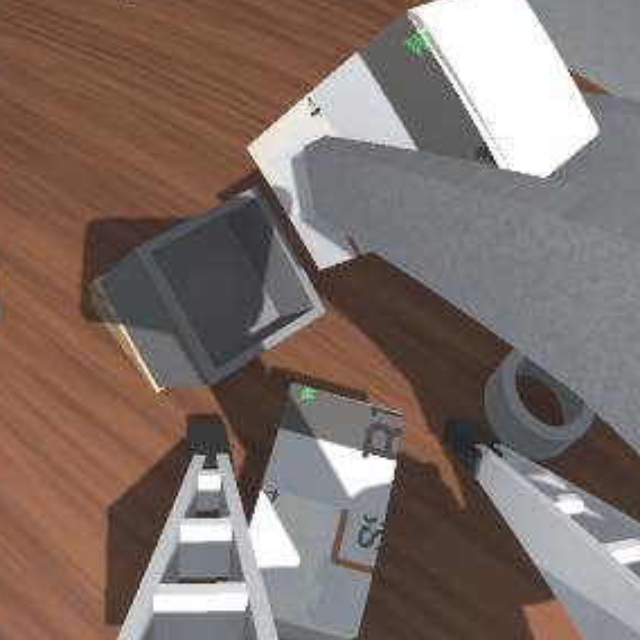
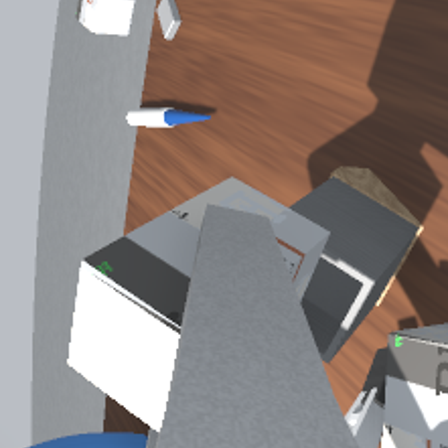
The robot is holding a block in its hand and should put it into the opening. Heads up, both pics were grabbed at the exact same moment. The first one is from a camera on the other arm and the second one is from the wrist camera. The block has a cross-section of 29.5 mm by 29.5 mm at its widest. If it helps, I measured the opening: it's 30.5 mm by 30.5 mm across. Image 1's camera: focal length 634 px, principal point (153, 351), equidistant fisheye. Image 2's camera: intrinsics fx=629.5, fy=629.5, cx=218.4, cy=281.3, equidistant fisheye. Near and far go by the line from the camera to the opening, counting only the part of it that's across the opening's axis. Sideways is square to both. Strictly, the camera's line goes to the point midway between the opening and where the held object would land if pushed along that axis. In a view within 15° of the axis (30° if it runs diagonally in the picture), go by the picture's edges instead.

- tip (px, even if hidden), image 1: (330, 181)
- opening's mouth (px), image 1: (236, 280)
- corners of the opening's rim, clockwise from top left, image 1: (150, 252), (255, 198), (315, 307), (215, 370)
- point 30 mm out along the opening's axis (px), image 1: (297, 254)
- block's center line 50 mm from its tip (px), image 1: (488, 91)
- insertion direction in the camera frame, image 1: [-0.26, 0.07, 0.96]
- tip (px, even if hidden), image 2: (264, 248)
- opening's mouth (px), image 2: (301, 294)
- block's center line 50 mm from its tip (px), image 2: (146, 339)
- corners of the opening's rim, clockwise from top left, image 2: (277, 229), (364, 283), (324, 354), (246, 302)
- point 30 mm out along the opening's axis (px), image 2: (253, 341)
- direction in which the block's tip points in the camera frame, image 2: [0.54, -0.41, 0.73]
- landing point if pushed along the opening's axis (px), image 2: (300, 221)
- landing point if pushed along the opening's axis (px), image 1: (286, 207)
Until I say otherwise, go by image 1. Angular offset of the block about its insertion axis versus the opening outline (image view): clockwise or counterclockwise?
counterclockwise
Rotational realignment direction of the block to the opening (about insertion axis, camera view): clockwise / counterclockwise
clockwise
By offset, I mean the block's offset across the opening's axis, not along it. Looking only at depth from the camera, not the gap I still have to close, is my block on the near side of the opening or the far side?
It's on the far side.
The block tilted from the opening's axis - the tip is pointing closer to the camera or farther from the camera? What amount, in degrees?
0 degrees
